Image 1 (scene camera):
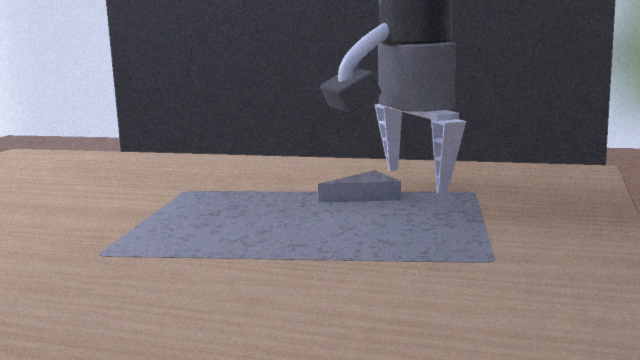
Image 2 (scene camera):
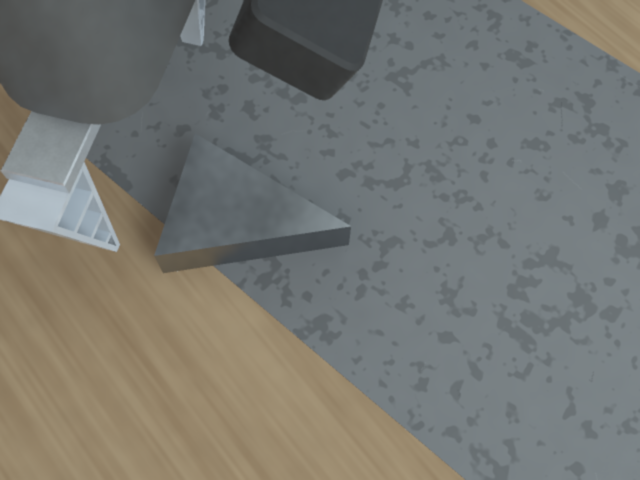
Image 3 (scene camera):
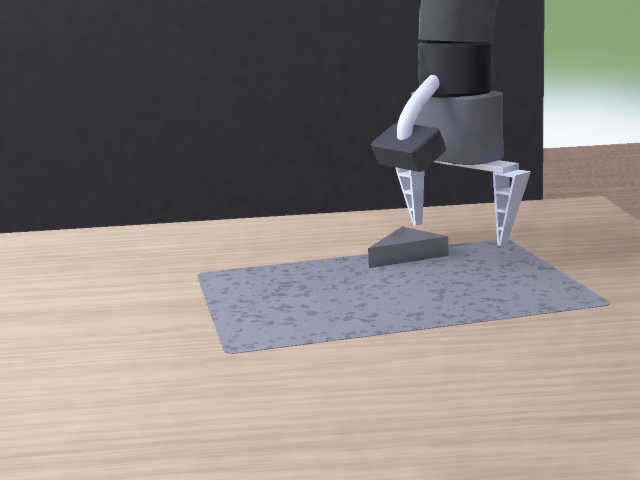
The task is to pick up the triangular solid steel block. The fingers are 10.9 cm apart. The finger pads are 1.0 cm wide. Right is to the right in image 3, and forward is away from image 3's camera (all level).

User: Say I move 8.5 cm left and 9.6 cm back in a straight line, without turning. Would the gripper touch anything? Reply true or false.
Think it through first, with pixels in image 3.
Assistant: Path of the gripper's tip: (458, 234) to (377, 266)
Height above the table: 1.7 cm to 1.7 cm
After 1.8 cm, a finger hits the triangular solid steel block at (405, 227).
Answer: true
